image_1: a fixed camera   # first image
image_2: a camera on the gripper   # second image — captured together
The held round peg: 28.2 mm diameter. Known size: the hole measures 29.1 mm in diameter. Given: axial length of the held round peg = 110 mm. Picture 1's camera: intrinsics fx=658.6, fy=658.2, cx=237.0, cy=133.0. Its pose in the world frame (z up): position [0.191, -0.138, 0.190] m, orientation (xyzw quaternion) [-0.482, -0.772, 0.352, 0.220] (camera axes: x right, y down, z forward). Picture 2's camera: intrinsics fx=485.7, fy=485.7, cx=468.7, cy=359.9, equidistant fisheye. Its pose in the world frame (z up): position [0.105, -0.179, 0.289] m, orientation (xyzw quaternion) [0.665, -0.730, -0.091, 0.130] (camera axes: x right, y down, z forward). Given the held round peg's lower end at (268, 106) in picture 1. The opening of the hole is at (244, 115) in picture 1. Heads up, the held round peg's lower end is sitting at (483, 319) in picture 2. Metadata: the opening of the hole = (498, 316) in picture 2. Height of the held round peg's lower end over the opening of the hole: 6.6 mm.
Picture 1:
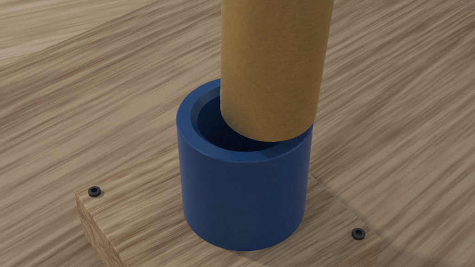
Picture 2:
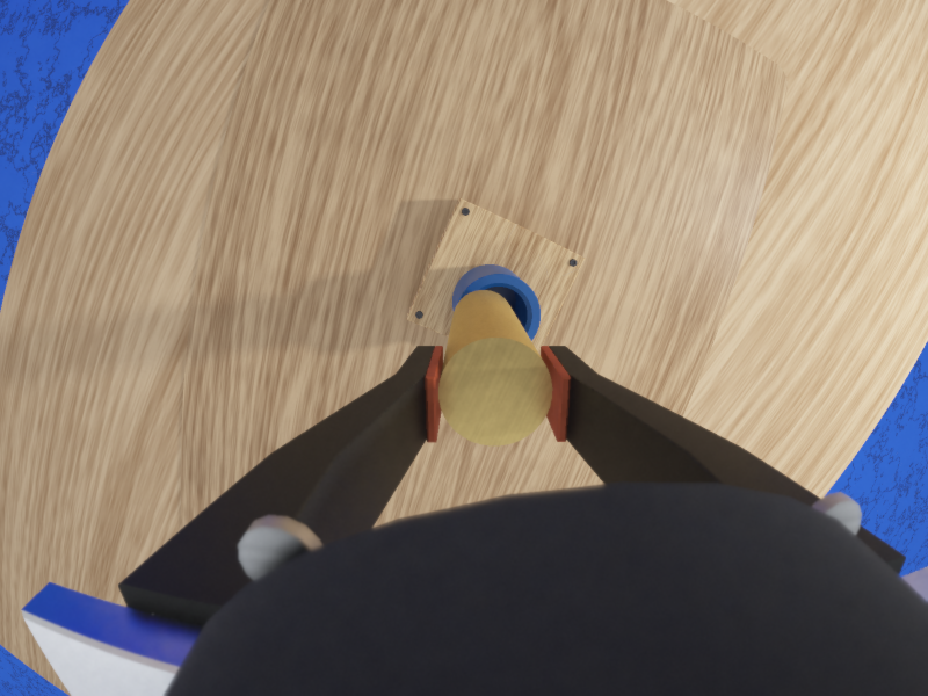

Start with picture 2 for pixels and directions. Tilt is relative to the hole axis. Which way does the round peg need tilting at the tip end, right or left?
Left

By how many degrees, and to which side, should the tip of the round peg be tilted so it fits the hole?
4° to the left

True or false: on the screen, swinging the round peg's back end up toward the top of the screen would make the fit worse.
True

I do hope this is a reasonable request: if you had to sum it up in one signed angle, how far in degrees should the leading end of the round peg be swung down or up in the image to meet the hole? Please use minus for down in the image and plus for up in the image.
+4°

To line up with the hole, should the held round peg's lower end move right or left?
right
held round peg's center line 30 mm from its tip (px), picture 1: (275, 23)
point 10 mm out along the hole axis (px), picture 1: (245, 88)
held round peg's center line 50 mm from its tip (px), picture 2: (487, 342)
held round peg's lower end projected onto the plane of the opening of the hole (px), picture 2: (481, 316)
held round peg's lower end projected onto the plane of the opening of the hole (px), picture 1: (267, 124)
